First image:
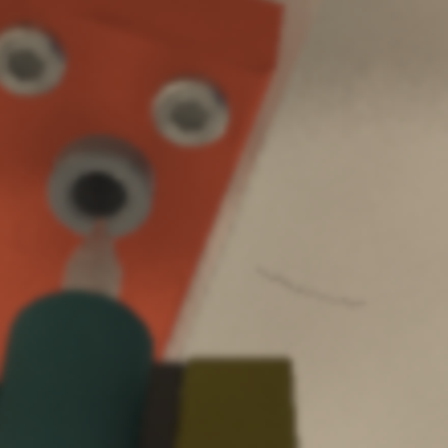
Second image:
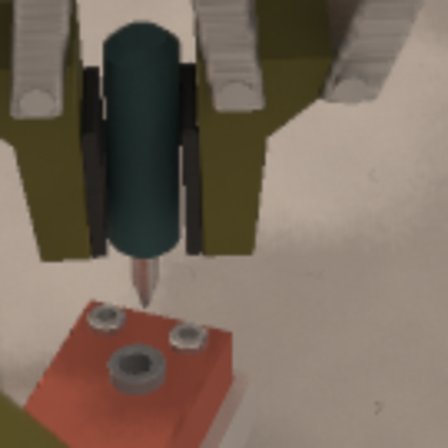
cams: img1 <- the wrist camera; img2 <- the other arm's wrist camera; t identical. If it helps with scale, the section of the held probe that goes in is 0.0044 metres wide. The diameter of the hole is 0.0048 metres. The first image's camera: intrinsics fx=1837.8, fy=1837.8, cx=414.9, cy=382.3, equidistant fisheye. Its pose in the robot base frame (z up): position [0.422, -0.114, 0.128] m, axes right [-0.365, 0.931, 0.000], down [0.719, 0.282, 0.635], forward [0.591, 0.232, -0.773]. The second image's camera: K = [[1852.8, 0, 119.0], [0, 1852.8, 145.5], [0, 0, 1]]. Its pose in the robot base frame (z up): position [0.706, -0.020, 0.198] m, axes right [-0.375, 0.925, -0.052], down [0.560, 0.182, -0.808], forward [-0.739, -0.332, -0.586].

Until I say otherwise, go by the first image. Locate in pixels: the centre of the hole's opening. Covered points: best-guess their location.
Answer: (98, 198)

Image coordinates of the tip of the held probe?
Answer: (101, 221)

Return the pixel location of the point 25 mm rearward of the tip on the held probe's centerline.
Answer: (66, 440)

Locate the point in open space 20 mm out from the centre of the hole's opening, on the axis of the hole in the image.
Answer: (61, 346)

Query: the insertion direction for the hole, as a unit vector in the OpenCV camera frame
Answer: [0.00, -0.63, 0.77]

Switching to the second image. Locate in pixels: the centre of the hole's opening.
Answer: (136, 361)

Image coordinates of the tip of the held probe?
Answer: (145, 308)

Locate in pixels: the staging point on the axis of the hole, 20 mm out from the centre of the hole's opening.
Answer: (130, 263)

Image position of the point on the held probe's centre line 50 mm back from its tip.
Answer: (141, 44)

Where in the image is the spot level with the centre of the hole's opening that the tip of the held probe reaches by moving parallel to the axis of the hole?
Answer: (147, 347)

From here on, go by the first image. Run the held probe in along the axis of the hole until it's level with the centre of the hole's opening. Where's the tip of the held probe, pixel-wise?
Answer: (114, 165)

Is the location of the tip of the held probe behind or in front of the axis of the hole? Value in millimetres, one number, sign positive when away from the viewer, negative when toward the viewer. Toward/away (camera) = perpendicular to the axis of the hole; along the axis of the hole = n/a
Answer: -3.6

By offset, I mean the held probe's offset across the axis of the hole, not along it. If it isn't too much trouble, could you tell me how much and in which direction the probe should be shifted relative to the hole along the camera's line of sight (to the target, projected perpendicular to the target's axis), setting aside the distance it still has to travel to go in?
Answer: 3.6 mm away from the camera

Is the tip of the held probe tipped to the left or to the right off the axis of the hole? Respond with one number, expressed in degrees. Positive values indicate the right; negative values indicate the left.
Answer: -3

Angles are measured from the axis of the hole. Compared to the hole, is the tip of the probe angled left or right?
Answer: Left.

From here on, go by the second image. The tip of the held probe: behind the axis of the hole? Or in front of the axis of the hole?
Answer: Behind

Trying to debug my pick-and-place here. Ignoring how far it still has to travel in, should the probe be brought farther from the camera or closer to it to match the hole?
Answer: Closer

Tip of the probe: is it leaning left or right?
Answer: Left.

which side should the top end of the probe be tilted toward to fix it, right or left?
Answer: left
